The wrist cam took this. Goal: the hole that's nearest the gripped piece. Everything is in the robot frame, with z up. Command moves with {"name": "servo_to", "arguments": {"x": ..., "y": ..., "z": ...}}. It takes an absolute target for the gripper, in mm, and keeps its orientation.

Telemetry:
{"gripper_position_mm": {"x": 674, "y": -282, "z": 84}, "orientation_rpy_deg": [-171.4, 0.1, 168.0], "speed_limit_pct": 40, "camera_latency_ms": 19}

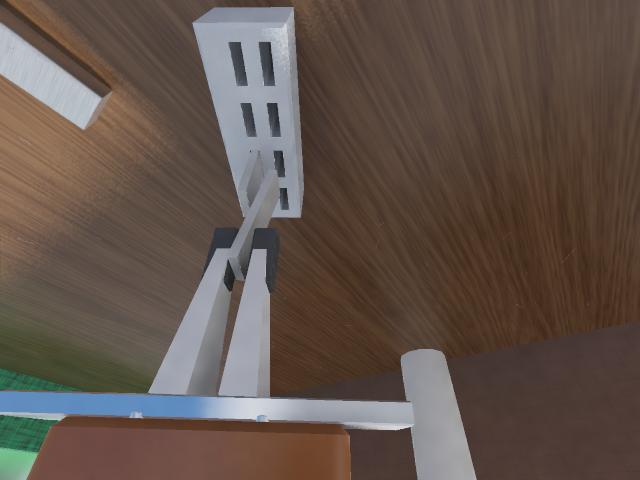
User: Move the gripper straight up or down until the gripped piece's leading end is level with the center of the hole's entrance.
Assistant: {"name": "servo_to", "arguments": {"x": 674, "y": -282, "z": 71}}
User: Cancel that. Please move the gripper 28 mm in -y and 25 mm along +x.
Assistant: {"name": "servo_to", "arguments": {"x": 699, "y": -310, "z": 84}}
